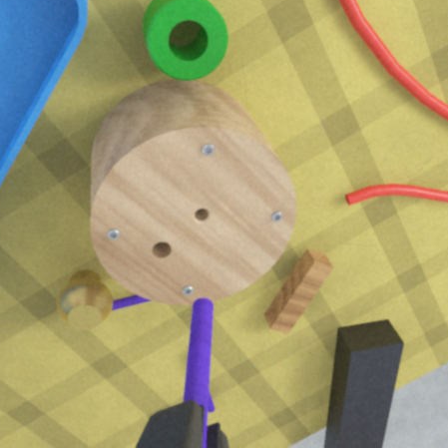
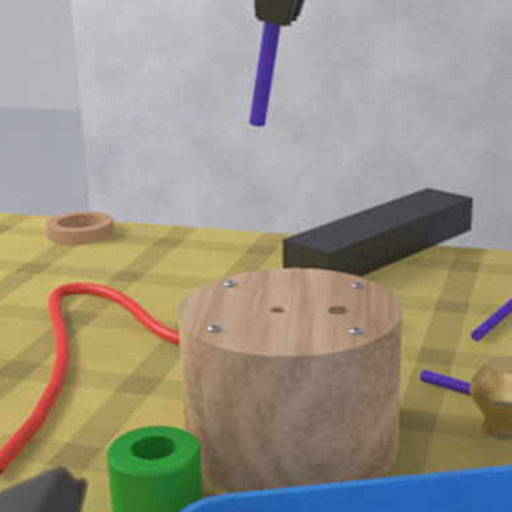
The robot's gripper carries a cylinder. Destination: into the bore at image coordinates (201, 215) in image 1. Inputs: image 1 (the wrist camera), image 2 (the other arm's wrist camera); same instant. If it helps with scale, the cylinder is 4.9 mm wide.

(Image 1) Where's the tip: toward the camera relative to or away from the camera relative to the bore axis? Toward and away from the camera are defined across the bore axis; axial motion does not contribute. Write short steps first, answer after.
Image 1: tip at (203, 305), bore at (201, 215)
Image 2: tip at (257, 123), bore at (278, 309)
Let g be the gap along the axis, d the offset away from image 1's camera, and s the offset to the right in image 1
s ≈ -6.7 mm
In image 1 it looks 20.2 mm out along the axis: 0.54 g + 0.84 d + 0.03 s = 20.2
In image 2 it looks 54.3 mm out along the axis: 0.92 g + 0.33 d + 0.22 s = 54.3
Solving: g = 67.5 mm, d = -19.1 mm
So: toward
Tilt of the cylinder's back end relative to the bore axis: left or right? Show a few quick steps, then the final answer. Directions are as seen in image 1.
Tip at (203, 305)
20 mm back along its center line: (197, 373)
If it were straight, that would be at (219, 370)
The difference has a component of 21.9 px left
At about 4.96 px/mm, that's 21.9 / 4.96 = 4.4 mm
Its back end leans asin(4.4 / 20) = 13° that way, so its tip points right
So: left
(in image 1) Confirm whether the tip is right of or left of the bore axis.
left
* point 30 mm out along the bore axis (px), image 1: (217, 265)
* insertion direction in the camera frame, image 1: [-0.20, -0.51, 0.84]
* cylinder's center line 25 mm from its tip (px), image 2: (270, 39)
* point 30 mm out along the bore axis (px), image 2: (276, 224)
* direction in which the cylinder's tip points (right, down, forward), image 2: [-0.15, 0.86, 0.49]
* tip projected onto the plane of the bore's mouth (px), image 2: (262, 333)
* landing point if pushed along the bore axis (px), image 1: (169, 175)
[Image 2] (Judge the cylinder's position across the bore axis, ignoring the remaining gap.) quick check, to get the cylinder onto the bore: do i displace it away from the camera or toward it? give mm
away from the camera, 19.6 mm
